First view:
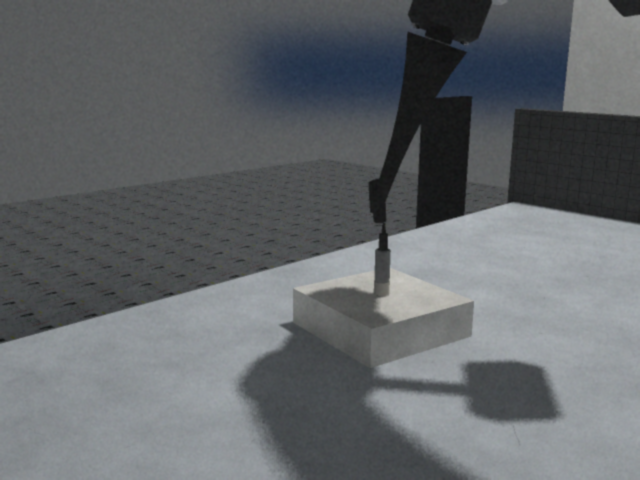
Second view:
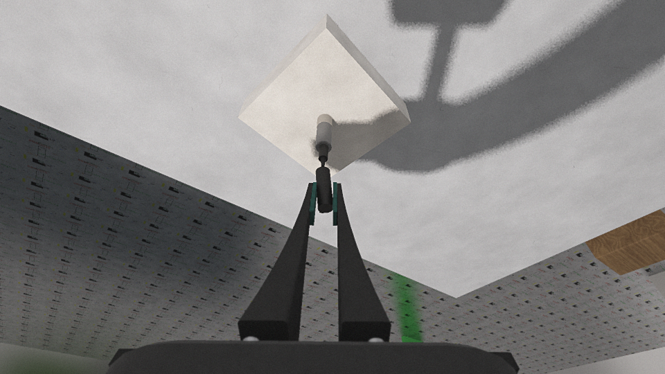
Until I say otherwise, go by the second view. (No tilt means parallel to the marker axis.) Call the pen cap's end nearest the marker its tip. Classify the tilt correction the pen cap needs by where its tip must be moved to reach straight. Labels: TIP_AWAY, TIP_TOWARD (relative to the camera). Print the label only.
TIP_AWAY
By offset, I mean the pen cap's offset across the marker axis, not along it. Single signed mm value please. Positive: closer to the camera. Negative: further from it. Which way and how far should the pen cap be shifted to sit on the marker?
3
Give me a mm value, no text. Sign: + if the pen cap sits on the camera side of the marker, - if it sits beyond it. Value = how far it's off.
-3
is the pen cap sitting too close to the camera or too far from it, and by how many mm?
too far from the camera, 3 mm
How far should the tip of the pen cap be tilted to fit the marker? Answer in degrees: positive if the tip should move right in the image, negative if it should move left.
+5°
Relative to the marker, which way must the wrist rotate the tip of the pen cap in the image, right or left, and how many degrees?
Right, 5 degrees
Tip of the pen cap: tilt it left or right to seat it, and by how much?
Right by 5°
